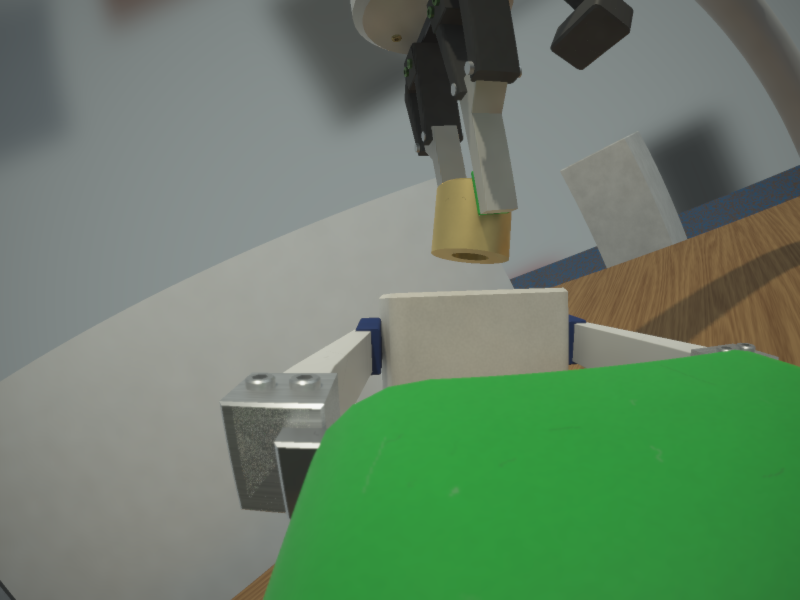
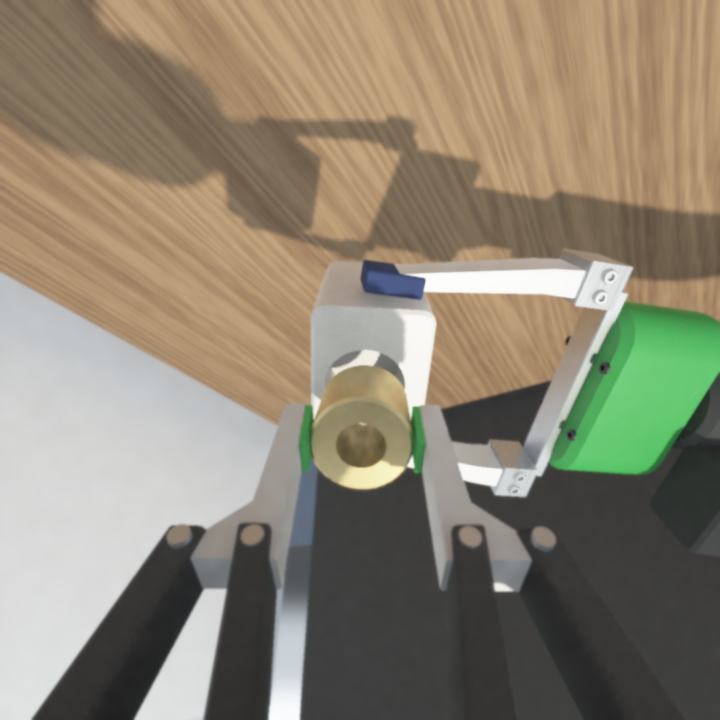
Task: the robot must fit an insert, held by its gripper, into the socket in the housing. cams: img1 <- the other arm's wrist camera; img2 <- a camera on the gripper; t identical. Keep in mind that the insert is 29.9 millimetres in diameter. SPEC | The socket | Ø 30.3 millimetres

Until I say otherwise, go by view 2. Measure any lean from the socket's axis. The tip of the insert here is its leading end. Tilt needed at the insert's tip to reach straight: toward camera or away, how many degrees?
Toward, 8.4°
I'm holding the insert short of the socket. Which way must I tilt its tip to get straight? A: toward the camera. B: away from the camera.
A
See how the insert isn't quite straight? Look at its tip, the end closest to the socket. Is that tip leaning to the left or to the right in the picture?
Right
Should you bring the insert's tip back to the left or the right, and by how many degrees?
The left, 1.8°
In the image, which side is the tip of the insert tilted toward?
Right
